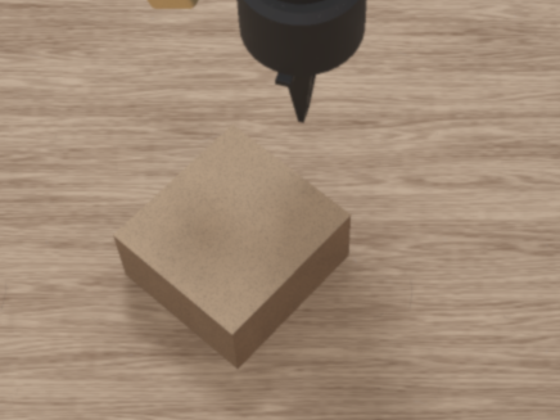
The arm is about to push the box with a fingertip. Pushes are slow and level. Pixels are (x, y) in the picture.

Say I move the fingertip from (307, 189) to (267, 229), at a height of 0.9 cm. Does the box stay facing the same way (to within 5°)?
Yes.
